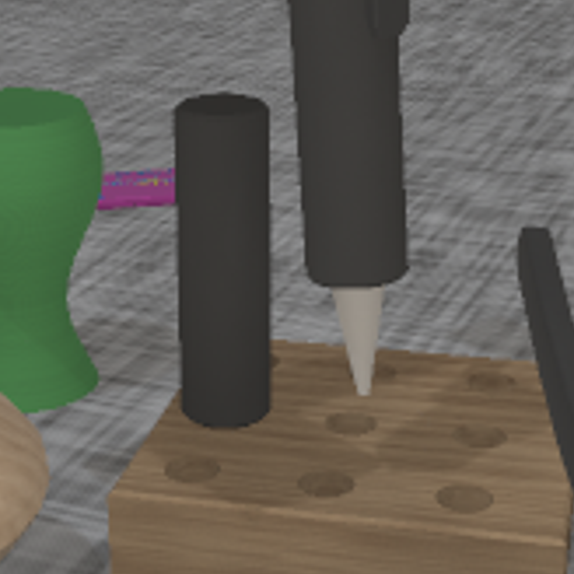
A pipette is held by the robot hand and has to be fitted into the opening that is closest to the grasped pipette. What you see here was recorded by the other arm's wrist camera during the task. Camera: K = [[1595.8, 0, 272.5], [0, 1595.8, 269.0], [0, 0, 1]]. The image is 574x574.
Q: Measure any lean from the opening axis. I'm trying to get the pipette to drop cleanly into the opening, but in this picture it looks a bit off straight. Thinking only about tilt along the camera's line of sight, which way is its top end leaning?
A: Away from the camera
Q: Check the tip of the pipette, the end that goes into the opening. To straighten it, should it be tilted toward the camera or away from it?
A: Away from it
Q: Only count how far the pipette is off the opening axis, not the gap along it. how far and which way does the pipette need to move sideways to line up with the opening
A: 6.5 mm left
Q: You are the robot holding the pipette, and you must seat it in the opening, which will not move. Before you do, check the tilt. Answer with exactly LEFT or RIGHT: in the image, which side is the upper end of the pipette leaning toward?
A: LEFT
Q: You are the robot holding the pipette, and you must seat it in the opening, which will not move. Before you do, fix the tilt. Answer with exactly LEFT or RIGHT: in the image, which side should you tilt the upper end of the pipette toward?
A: RIGHT
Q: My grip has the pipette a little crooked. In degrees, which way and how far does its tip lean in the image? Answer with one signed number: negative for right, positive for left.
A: -4°
